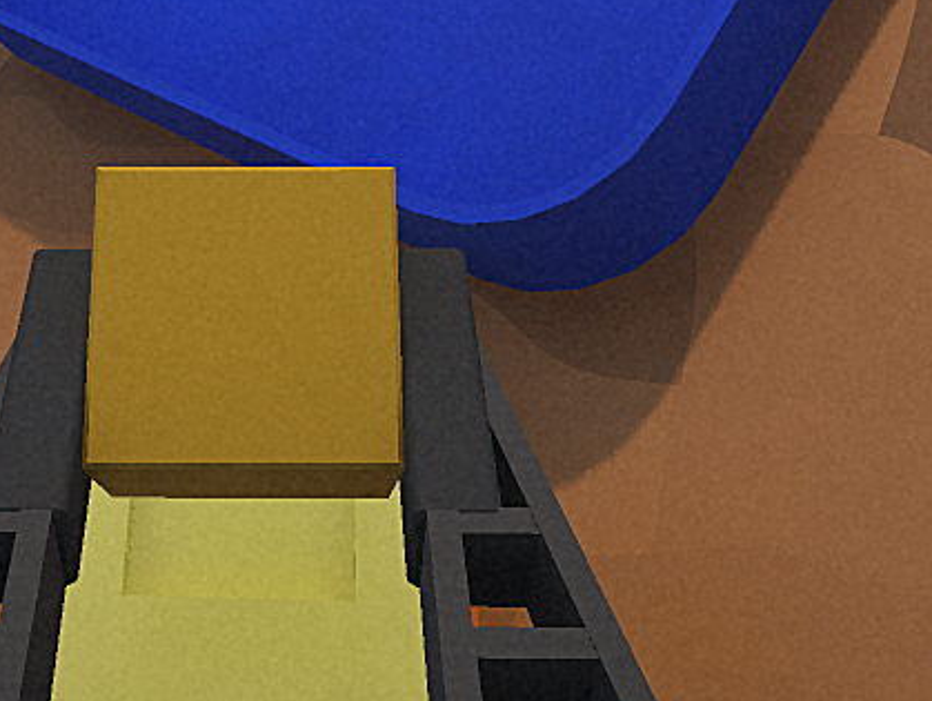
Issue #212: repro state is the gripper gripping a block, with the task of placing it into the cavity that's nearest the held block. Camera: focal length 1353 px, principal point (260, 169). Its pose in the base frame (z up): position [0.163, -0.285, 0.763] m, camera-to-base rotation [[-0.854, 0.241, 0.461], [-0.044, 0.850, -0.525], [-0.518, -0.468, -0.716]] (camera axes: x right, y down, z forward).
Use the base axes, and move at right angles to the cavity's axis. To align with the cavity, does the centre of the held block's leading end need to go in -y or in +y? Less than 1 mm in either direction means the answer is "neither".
neither
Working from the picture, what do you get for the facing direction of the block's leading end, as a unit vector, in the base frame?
[0.50, -0.20, -0.84]
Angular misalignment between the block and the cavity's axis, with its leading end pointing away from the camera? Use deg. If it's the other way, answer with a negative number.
11.9
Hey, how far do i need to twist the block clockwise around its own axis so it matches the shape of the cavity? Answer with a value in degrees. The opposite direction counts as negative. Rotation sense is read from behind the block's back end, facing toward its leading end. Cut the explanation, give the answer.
1.2
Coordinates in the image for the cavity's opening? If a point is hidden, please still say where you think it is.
(243, 484)
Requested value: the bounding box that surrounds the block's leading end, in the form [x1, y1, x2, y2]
[118, 240, 382, 494]
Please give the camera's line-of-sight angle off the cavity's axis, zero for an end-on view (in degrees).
19.1°
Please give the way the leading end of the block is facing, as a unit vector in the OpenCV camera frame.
[0.02, 0.34, 0.94]
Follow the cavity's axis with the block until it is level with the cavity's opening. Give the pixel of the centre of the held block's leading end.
(259, 483)
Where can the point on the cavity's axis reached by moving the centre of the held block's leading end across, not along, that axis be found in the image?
(231, 363)
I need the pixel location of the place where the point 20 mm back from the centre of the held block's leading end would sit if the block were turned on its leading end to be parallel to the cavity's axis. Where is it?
(245, 271)
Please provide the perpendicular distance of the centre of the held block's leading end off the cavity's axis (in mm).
2.0 mm
